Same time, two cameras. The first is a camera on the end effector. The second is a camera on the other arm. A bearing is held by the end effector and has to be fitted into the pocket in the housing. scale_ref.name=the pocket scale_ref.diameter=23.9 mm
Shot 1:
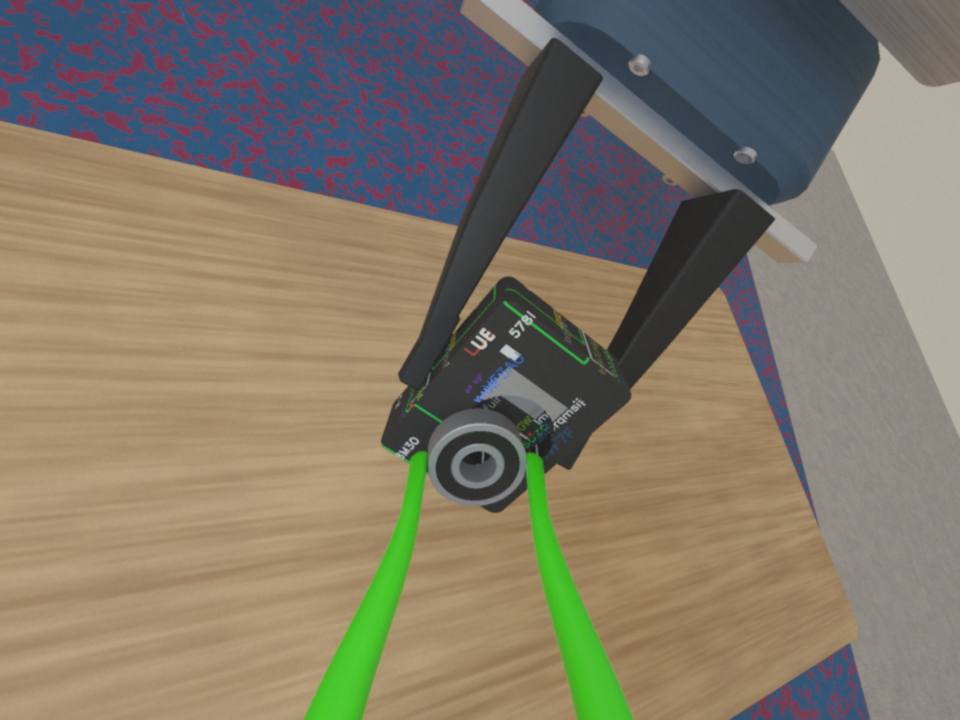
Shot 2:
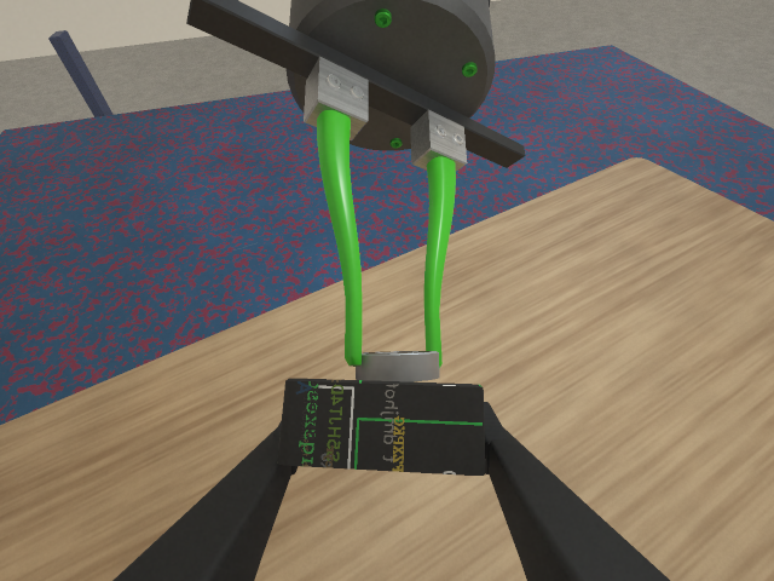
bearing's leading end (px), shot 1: (475, 449)
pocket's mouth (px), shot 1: (506, 435)
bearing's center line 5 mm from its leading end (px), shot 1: (477, 461)
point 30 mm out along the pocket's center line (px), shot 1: (508, 529)
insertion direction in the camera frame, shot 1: [0.03, -0.49, 0.87]
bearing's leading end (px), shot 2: (397, 377)
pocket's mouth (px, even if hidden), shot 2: (378, 386)
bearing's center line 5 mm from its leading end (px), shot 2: (397, 359)
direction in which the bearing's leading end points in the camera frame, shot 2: [0.02, 0.99, -0.12]
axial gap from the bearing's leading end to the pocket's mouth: 3 mm
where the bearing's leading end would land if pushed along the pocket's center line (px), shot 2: (397, 388)
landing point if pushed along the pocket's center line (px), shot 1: (475, 442)
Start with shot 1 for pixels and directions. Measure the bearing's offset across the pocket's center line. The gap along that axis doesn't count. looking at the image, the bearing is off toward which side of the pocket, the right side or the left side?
the left side
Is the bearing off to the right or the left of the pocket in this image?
The left
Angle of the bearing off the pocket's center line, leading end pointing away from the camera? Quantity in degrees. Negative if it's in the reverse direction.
+5.4
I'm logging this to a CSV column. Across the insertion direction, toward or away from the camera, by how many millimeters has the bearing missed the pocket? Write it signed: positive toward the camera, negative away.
-3
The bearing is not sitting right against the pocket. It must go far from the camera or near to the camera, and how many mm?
Near to the camera, by 3 mm.
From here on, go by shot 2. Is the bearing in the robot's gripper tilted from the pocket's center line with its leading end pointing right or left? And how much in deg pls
right, 3.4°
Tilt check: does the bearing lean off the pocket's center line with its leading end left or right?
right
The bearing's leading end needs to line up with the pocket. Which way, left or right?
left
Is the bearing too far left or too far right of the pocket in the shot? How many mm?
Right, 5 mm
